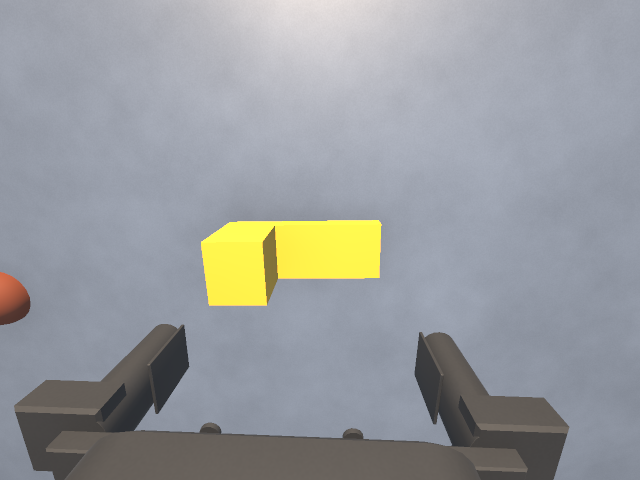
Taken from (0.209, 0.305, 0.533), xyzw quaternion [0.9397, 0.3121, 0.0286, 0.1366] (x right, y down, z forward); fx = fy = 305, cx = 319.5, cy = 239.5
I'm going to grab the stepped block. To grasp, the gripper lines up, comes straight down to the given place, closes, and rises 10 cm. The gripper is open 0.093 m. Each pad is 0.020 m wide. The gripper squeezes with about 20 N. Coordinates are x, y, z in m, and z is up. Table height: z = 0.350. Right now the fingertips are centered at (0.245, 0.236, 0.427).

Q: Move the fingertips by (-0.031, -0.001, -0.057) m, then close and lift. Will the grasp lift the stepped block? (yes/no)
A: yes
